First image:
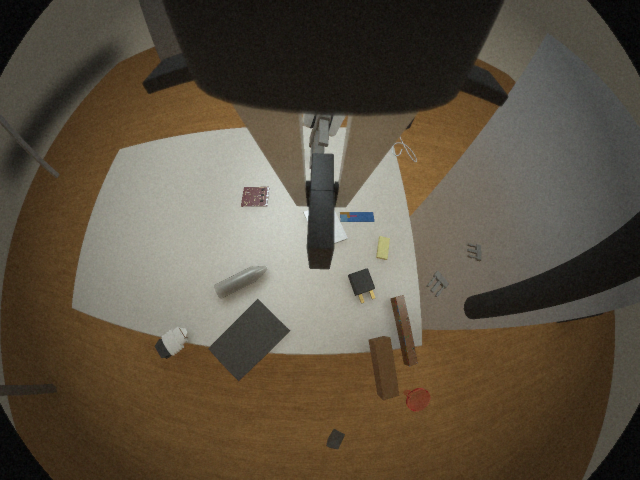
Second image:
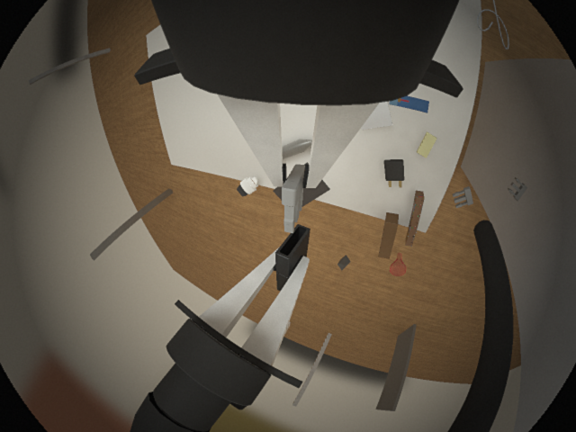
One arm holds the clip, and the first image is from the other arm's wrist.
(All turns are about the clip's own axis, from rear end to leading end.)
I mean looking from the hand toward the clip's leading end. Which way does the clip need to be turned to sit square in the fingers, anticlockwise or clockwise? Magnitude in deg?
anticlockwise, 13 deg
